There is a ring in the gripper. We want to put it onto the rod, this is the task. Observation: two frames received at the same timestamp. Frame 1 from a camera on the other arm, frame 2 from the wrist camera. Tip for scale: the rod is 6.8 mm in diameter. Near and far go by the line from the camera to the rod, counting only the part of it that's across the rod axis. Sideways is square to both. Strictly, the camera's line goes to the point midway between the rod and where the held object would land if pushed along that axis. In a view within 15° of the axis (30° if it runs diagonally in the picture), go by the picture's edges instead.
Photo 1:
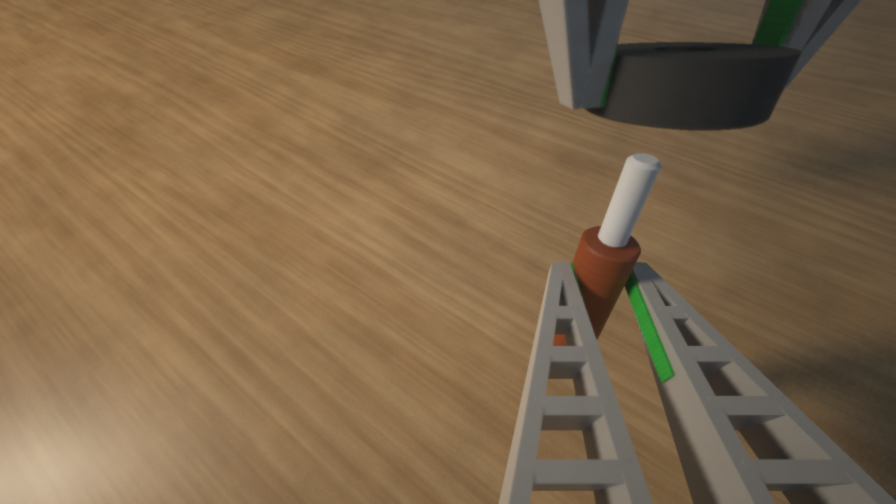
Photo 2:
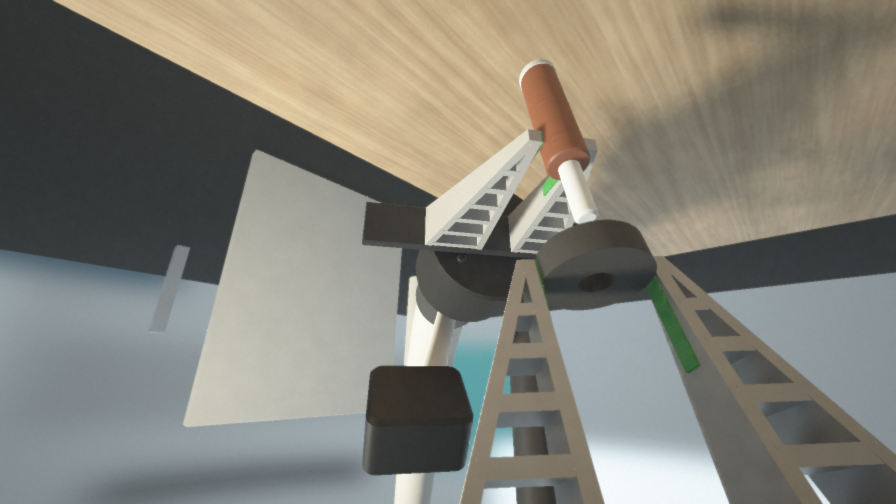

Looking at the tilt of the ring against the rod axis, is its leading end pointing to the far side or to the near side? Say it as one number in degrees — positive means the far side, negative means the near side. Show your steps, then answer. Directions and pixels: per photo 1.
If it were straight, the ring would be seen about 75° from end-on
It's seen about 79° from end-on
Its rear end leans 79 - 75 = 4° to the far side, so its leading end points to the near side
=> -4

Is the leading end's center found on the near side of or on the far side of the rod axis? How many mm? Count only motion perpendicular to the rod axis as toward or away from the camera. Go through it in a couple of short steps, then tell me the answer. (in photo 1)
Photo 1: leading end at [665, 107], rod at [645, 158]
Photo 2: leading end at [586, 255], rod at [587, 218]
Let g be the gap along the axis, d the offset away from photo 1's camera, and s the offset to the right in photo 1
s ≈ -0.1 mm
In photo 1 it looks 8.9 mm out along the axis: 0.93 g + 0.37 d = 8.9
In photo 2 it looks -3.3 mm across the axis (right is positive): 0.95 d + 0.3 s = -3.3
Solving: g = 10.9 mm, d = -3.4 mm
=> 3.4 mm to the near side

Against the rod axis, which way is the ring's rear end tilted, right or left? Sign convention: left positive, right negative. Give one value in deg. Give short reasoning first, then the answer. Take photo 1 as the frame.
Leading end at [665, 107]
10 mm back along its center line: [686, 42]
If it were straight, that would be at [692, 42]
The difference has a component of 6.1 px left
At about 7.04 px/mm, that's 6.1 / 7.04 = 0.9 mm
Its rear end leans asin(0.9 / 10) = 5° that way, so its leading end points right
=> 5
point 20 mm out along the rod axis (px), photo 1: [691, 46]
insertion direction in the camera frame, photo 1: [-0.01, 0.76, 0.65]
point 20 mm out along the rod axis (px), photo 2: [608, 279]
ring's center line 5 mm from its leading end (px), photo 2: [591, 270]
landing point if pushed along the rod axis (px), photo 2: [576, 224]
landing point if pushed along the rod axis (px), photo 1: [642, 164]

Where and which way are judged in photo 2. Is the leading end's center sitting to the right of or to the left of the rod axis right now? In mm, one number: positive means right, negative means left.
-3.3

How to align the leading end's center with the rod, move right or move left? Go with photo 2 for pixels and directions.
right
